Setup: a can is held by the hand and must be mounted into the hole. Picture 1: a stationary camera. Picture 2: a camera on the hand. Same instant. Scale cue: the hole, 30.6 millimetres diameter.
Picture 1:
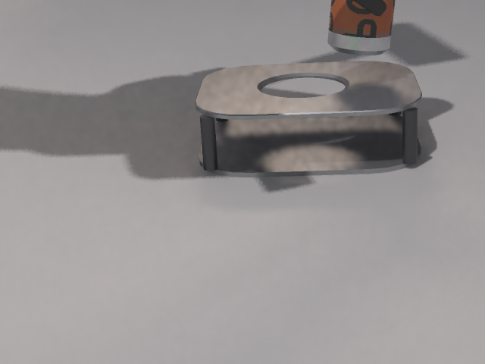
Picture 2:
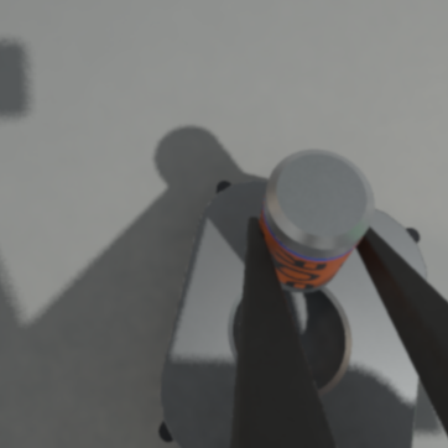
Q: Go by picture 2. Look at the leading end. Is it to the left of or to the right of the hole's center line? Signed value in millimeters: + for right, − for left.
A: 2.7
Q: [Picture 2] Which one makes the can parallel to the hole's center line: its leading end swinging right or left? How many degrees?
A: 0°
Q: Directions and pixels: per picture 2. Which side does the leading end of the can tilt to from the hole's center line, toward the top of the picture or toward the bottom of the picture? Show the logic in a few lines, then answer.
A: Leading end at (296, 252)
30 mm back along its center line: (311, 216)
If it were straight, that would be at (314, 232)
The difference has a component of 16.5 px toward the top of the picture
At about 4.45 px/mm, that's 16.5 / 4.45 = 3.7 mm
Its tail end leans asin(3.7 / 30) = 7° that way, so its leading end points toward the bottom of the picture
Final answer: Down
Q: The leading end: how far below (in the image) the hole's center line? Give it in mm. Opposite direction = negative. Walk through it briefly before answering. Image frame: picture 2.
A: Leading end at (296, 252), hole at (288, 333)
Gap along the axis ≈ 11.3 mm
Pushed straight in, it lands at (290, 257)
Its miss has a component of 75.9 px toward the top of the picture
Scale that way ≈ 3.77 px/mm
Offset = 75.9 / 3.77 = 20.1 mm
Final answer: -20.1
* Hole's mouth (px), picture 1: (303, 84)
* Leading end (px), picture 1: (357, 50)
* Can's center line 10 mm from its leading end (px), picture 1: (360, 22)
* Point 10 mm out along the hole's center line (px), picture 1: (302, 57)
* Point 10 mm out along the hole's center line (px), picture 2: (293, 332)
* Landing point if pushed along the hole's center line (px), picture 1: (358, 80)
